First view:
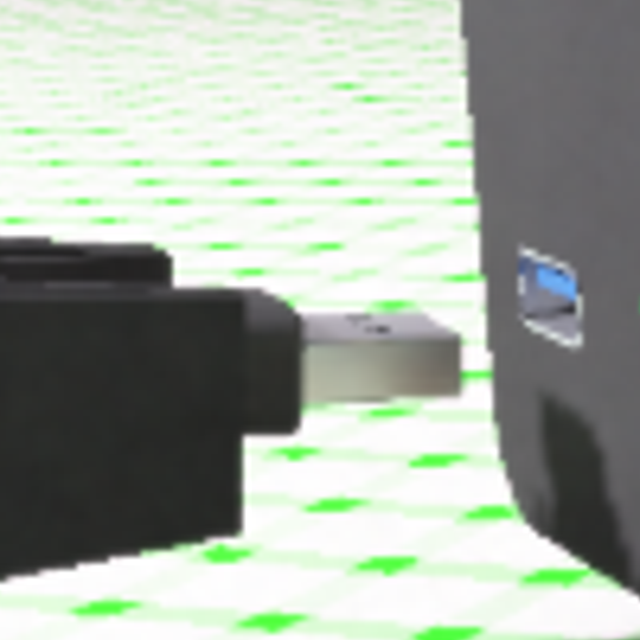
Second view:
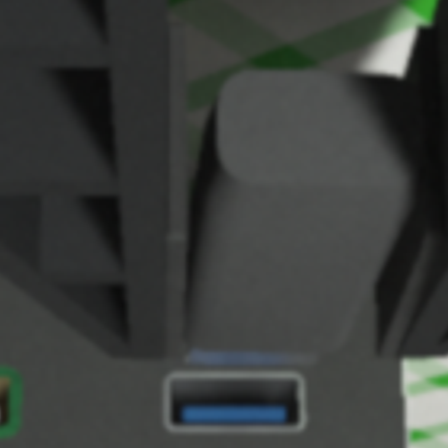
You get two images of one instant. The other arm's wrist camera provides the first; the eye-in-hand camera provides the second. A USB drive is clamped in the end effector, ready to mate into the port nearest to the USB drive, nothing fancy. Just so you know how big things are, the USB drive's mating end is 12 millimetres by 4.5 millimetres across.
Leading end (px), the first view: (443, 353)
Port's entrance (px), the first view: (548, 297)
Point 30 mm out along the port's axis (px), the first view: (152, 358)
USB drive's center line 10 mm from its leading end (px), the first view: (310, 359)
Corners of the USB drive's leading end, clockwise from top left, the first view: (422, 309), (465, 334), (464, 399), (422, 371)
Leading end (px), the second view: (250, 341)
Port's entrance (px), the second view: (234, 402)
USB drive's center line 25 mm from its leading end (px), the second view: (278, 258)
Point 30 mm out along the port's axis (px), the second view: (247, 279)
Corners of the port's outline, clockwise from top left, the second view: (169, 377), (299, 377), (300, 427), (169, 427)
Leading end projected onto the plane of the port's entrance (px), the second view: (247, 372)
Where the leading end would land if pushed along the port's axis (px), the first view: (546, 336)
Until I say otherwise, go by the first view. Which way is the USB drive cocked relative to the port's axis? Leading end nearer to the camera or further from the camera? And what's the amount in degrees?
1 deg nearer
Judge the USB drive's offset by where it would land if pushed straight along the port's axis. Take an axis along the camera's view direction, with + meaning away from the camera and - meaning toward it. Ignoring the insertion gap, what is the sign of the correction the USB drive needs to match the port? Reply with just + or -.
-
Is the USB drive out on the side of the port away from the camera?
Yes
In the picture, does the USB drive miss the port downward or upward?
It misses downward in the picture.
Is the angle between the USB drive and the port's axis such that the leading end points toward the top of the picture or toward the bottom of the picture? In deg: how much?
6 deg down
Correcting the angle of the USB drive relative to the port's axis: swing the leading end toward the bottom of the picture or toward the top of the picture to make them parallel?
Up
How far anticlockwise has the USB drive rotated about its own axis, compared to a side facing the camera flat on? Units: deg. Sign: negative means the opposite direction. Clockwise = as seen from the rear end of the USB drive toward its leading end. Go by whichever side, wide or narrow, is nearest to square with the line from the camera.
-10
